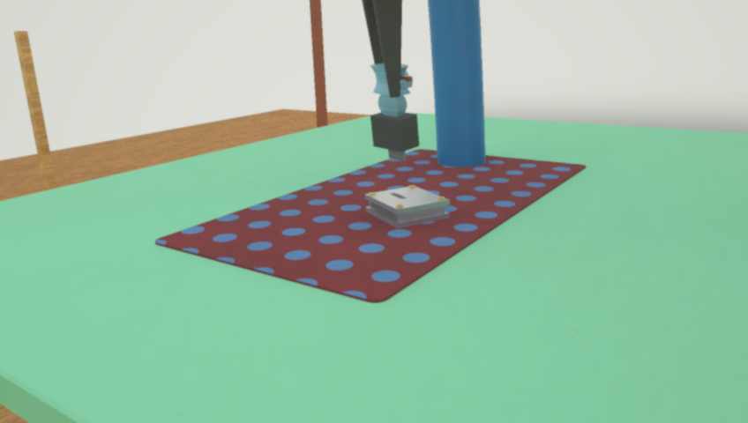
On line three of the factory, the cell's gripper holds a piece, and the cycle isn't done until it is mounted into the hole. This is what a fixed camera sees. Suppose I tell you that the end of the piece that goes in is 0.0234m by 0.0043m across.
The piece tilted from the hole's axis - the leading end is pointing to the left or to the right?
Right
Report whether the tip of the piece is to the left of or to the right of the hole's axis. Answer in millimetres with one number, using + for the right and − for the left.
-0.2
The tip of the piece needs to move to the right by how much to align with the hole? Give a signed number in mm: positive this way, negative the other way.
+0.2
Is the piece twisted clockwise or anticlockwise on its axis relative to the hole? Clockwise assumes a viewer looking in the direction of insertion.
Anticlockwise
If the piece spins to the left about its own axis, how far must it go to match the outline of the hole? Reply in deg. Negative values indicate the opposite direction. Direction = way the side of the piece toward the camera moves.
+13
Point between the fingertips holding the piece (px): x=389, y=93
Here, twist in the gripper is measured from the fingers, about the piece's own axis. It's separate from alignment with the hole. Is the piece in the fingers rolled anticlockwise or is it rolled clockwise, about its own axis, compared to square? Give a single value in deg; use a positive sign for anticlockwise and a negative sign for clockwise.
+28
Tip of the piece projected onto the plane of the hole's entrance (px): x=398, y=196
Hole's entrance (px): x=398, y=195
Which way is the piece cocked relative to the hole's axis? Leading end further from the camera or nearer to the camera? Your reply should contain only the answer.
Further
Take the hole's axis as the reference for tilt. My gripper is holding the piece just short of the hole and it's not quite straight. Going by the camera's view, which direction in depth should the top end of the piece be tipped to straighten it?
Away from the camera
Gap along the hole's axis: 39.2 mm
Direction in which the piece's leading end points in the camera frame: [0.10, 0.93, 0.36]
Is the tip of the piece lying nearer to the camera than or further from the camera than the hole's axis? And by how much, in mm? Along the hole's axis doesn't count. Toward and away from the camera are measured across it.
Hard to tell from this view: probably between 10.0 mm nearer and 7.0 mm further. A closer look or another angle would help.
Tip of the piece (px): x=397, y=159
